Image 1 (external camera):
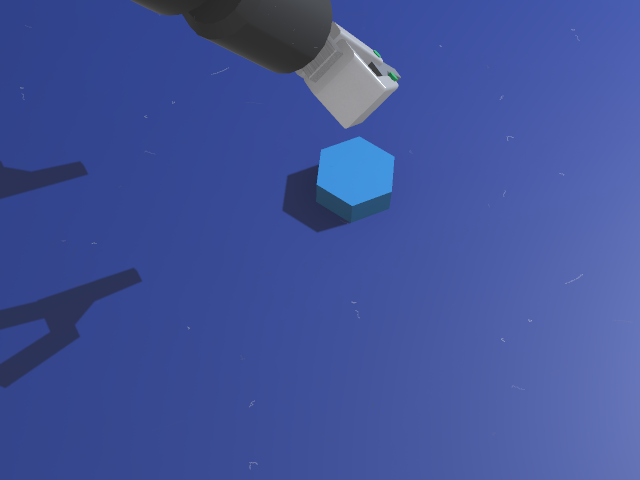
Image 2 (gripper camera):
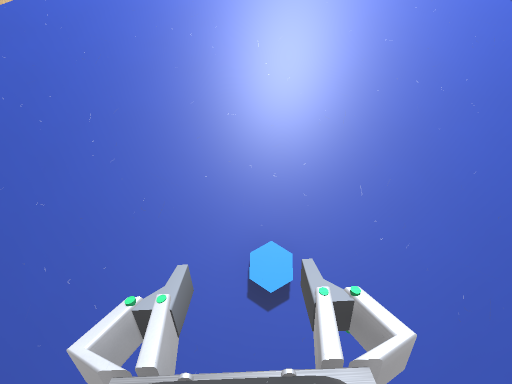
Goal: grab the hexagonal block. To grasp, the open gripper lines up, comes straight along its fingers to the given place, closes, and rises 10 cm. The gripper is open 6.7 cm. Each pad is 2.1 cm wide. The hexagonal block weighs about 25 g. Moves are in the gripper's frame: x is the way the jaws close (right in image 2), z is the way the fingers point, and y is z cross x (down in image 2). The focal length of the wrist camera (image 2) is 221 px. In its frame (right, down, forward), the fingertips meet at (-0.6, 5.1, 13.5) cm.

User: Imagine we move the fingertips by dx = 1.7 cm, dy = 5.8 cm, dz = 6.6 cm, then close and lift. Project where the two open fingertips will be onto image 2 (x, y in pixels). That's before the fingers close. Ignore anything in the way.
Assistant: (235, 270) and (303, 267)

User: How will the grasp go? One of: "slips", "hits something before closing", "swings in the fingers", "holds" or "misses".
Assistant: holds

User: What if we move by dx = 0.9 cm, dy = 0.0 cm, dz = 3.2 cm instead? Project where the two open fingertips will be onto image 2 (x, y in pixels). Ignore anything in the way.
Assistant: (214, 244) and (305, 240)

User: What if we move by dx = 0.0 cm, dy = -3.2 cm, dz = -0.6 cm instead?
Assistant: (177, 241) and (305, 235)

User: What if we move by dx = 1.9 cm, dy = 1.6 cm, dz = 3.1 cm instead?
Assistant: (229, 261) and (317, 257)

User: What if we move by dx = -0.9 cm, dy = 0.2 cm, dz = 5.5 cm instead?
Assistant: (197, 230) and (277, 226)
